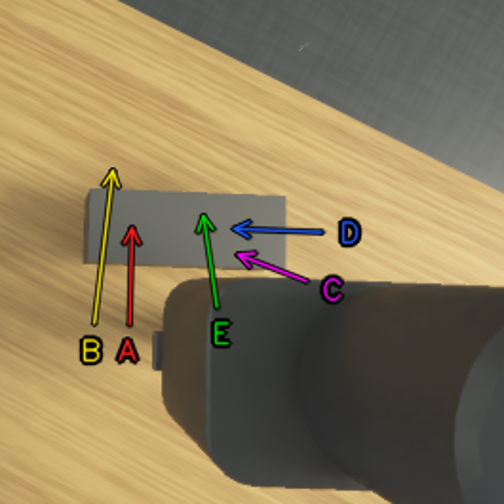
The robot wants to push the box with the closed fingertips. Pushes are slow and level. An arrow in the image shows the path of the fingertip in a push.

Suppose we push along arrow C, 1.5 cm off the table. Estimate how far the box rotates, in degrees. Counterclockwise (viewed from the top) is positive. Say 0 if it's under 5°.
0
